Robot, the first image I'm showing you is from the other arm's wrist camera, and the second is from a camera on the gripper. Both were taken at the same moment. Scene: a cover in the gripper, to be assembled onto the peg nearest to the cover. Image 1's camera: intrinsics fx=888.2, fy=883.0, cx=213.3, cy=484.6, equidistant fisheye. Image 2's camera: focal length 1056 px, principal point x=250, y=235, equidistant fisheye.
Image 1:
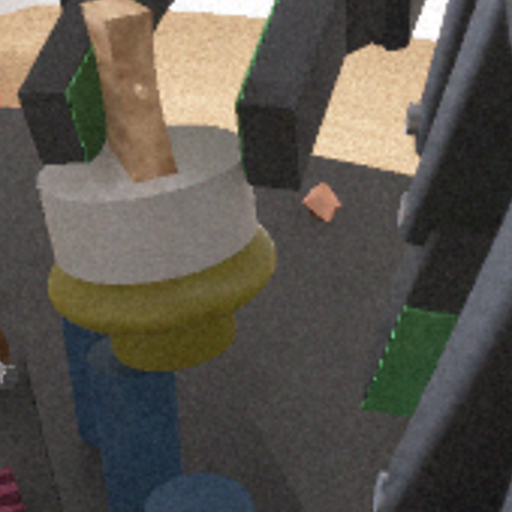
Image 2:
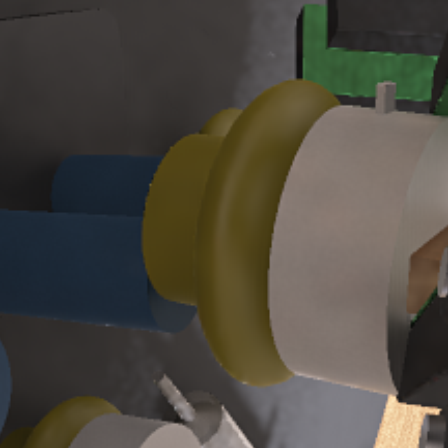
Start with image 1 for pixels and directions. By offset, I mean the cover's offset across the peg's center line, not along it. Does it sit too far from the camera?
Yes.

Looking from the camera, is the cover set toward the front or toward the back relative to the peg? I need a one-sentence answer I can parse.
It is set toward the back.

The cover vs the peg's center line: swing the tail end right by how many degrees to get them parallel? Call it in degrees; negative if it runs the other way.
6

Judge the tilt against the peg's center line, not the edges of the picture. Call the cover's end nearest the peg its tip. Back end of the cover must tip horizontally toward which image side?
Right

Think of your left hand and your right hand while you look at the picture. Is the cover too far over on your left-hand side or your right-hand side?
It's too far over on the right-hand side.

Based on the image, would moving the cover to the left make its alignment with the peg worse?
No
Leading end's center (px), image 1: x=174, y=337
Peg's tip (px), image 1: x=130, y=352
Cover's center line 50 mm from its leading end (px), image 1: x=132, y=111
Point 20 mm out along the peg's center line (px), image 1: x=122, y=268
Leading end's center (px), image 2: x=187, y=217
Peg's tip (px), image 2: x=177, y=276
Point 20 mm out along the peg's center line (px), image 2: x=293, y=285
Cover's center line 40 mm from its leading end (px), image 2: x=434, y=259
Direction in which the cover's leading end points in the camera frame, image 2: [-0.89, -0.15, 0.43]
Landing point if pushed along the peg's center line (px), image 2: x=174, y=217
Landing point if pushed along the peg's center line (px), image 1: x=175, y=345

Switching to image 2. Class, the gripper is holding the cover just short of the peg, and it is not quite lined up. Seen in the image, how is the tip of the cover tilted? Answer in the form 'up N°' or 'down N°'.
up 6°

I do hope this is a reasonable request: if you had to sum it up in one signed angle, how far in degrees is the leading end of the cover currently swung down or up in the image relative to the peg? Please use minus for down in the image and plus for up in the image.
+6°

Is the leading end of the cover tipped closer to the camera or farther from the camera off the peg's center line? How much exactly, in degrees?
0°
